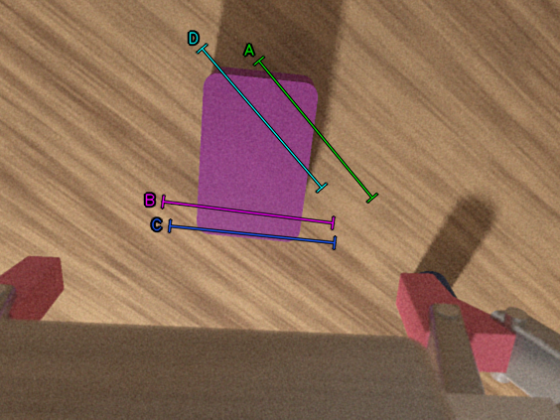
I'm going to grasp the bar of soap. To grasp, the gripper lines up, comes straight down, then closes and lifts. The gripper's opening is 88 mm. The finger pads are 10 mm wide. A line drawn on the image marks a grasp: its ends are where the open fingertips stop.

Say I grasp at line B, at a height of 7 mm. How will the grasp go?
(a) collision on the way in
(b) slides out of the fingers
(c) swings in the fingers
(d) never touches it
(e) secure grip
e
